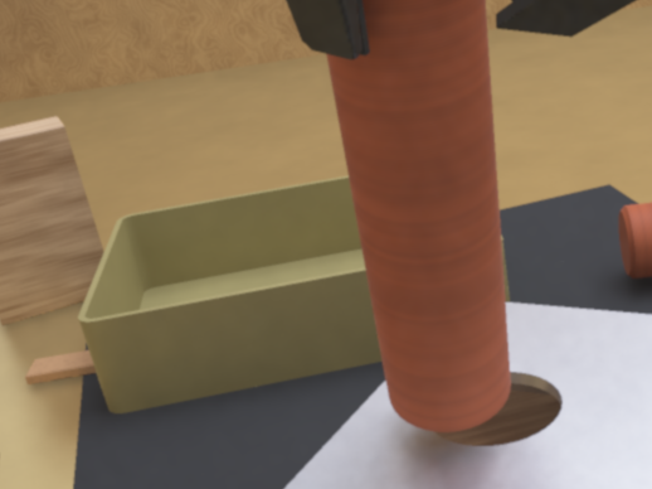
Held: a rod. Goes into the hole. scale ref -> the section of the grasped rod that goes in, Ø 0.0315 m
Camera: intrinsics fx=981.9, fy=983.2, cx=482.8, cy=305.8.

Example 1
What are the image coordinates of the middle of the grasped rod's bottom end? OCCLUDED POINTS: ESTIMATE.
[450, 391]
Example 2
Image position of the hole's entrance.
[494, 406]
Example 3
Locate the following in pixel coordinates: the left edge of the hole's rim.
[426, 416]
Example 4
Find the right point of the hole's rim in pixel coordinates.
[561, 396]
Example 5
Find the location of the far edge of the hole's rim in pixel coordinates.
[488, 372]
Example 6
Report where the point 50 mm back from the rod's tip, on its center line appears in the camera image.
[430, 235]
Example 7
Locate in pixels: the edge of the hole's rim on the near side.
[501, 445]
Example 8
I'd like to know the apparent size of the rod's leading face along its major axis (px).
106 px
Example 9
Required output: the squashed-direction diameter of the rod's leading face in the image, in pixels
75 px
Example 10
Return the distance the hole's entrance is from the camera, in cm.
25.9 cm
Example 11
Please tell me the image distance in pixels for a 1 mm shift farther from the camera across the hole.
2.0
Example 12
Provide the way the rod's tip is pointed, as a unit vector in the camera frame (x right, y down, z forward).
[0.07, 0.76, 0.65]
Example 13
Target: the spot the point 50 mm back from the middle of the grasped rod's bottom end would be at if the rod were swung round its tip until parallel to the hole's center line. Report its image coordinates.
[422, 210]
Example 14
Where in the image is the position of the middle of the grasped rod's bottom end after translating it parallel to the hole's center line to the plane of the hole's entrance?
[453, 415]
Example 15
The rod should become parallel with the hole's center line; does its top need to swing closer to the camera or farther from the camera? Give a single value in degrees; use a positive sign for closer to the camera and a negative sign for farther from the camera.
-14
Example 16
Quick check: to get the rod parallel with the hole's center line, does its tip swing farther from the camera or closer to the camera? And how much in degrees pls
Closer, 14 degrees
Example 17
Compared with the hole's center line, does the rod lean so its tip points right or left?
Left
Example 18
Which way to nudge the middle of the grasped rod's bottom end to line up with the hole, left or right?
Right
